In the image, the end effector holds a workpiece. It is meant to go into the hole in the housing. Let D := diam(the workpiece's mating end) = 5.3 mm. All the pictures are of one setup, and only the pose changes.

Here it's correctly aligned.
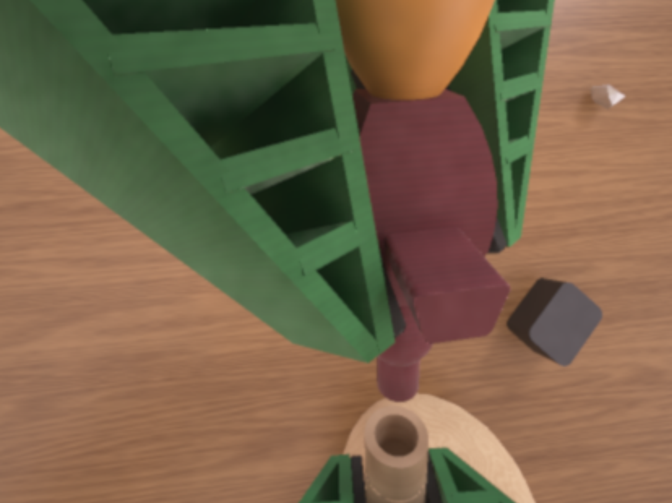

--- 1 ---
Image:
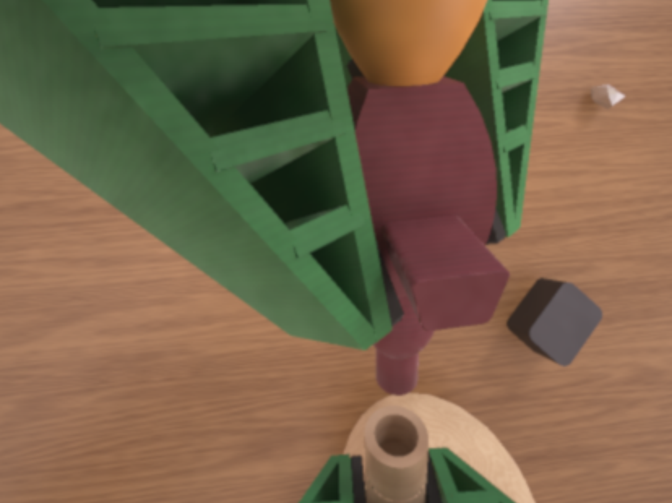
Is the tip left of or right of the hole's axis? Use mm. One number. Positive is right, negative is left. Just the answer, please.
-0.2
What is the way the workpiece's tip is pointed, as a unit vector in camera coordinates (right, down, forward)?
[0.04, 0.92, 0.39]
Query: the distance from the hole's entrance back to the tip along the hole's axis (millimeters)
10.6 mm

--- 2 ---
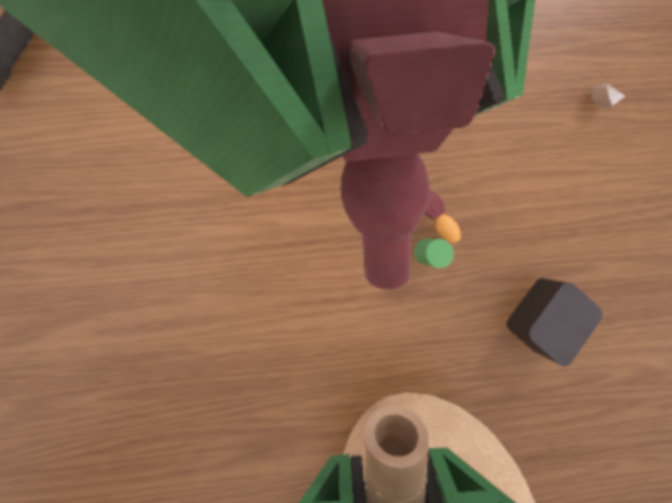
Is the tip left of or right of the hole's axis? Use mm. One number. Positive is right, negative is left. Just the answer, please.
-1.4
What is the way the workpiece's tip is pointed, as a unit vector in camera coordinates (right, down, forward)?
[0.09, 0.90, 0.43]
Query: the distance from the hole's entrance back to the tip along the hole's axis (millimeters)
25.8 mm

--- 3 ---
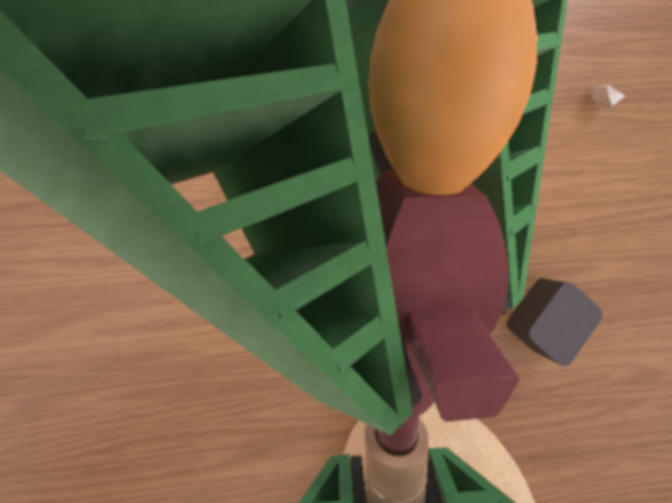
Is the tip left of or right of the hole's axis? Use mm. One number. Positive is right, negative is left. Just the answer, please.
0.0
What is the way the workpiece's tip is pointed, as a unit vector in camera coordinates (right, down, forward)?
[-0.04, 0.93, 0.38]
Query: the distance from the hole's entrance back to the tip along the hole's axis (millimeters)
0.4 mm

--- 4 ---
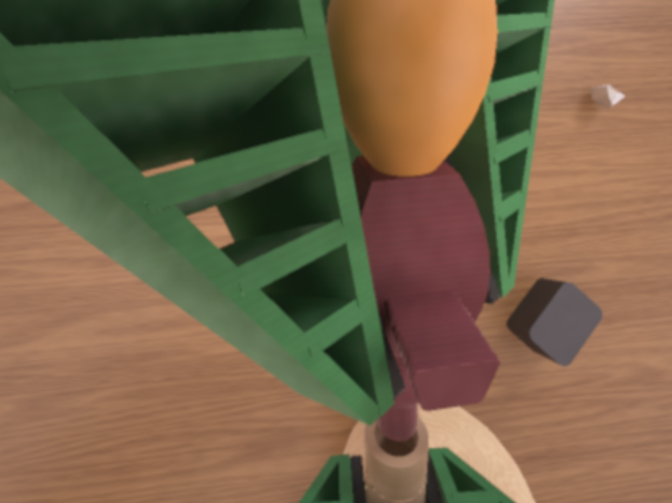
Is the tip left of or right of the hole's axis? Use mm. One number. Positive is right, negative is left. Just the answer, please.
0.1
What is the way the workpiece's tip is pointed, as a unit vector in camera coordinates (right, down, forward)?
[0.04, 0.92, 0.39]
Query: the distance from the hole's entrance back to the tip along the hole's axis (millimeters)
2.7 mm
